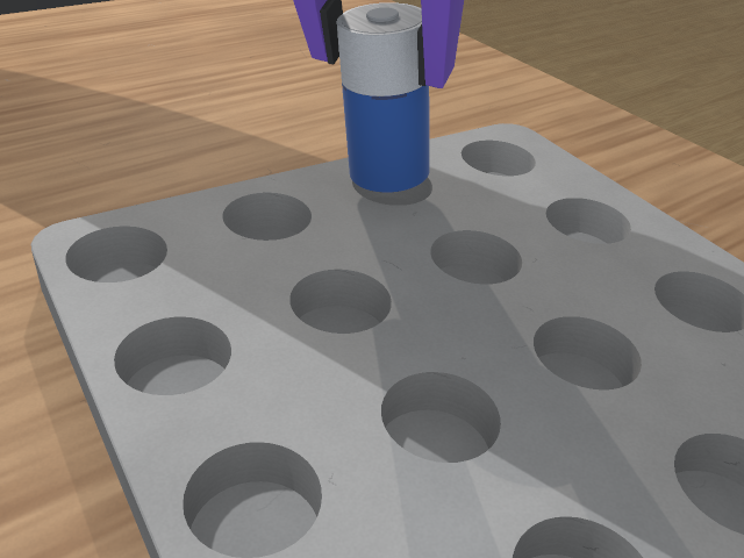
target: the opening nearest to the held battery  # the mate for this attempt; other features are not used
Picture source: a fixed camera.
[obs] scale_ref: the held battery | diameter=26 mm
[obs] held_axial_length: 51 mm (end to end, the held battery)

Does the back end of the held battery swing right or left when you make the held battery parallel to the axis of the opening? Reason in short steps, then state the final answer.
Tip at (389, 171)
50 mm back along its center line: (382, 17)
If it were straight, that would be at (404, 16)
The difference has a component of 21.9 px left
At about 3.54 px/mm, that's 21.9 / 3.54 = 6.2 mm
Its back end leans asin(6.2 / 50) = 7° that way, so its tip points right
Answer: right
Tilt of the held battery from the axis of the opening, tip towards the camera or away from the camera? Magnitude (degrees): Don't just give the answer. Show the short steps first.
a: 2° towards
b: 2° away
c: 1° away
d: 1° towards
If it were straight, the held battery would be seen about 61° from end-on
It's seen about 60° from end-on
Its back end leans 61 - 60 = 1° towards the camera, so its tip points away from the camera
Answer: c
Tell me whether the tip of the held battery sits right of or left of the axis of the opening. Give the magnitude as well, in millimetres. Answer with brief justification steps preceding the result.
Tip at (389, 171), opening at (392, 184)
Gap along the axis ≈ 7.6 mm
Pushed straight in, it lands at (387, 192)
Its miss has a component of 4.0 px left
Scale that way ≈ 3.0 px/mm
Offset = 4.0 / 3.0 = 1.3 mm
Answer: left, 1.3 mm
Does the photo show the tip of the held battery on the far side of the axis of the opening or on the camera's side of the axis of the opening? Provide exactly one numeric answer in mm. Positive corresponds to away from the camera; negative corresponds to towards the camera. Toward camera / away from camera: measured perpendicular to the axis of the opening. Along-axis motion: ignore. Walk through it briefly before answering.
Tip at (389, 171), opening at (392, 184)
Gap along the axis ≈ 7.6 mm
Pushed straight in, it lands at (387, 192)
Its miss has a component of 8.7 px towards the camera
Scale that way ≈ 1.52 px/mm
Offset = 8.7 / 1.52 = 5.7 mm
Answer: -5.7
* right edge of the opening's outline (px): (432, 187)
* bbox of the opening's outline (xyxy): [352, 164, 432, 205]
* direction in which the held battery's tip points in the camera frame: [0.05, 0.78, 0.62]
